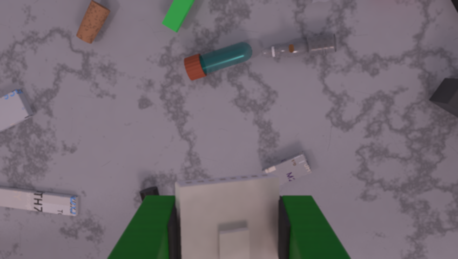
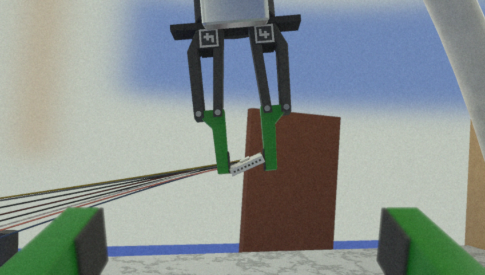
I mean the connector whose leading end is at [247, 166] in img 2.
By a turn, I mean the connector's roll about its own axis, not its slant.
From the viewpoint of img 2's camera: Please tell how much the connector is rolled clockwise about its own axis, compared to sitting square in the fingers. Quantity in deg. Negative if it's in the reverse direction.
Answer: -20
